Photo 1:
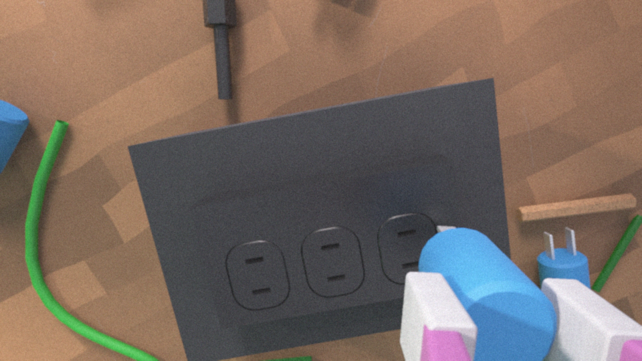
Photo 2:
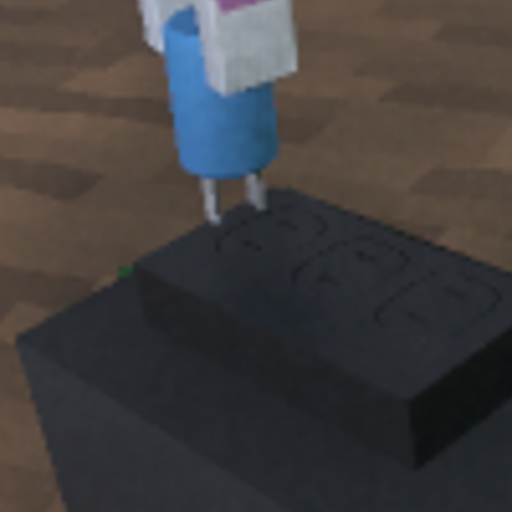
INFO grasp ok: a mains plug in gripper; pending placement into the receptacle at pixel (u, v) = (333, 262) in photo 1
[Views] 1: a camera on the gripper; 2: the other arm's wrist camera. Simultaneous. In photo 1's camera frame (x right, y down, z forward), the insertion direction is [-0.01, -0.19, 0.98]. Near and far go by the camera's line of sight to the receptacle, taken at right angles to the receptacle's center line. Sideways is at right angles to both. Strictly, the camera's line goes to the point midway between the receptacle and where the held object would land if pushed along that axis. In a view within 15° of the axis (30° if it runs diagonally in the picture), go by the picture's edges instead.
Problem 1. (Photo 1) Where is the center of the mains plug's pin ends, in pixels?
(443, 244)
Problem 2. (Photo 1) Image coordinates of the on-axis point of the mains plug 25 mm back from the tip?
(464, 276)
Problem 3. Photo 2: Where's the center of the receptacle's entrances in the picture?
(349, 268)
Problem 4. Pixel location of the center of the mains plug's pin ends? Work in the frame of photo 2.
(235, 212)
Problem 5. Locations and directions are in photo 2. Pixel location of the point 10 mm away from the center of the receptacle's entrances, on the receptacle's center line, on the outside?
(344, 233)
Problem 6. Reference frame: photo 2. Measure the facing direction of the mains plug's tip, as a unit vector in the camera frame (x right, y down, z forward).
[0.07, 0.83, 0.56]
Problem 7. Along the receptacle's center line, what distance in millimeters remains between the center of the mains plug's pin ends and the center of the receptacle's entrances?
3.4 mm
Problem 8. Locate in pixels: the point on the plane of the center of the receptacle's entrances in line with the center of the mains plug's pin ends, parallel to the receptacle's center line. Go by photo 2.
(237, 224)
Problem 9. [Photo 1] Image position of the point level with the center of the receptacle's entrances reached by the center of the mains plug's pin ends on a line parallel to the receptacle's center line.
(440, 241)
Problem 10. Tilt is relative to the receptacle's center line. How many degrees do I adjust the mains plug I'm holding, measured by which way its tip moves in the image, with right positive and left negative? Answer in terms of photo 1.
-4°
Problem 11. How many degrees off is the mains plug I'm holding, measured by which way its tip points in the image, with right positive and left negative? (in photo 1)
4°
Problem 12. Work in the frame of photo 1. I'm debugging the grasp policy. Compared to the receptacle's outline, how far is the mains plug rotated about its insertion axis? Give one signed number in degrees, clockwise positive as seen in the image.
13°
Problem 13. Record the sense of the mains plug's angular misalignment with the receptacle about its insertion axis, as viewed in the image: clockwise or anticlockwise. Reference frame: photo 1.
clockwise
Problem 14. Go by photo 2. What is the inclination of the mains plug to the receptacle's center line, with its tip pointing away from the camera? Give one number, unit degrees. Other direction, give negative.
2
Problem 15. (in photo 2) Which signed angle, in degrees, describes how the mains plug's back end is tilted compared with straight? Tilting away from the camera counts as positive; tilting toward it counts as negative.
-2°
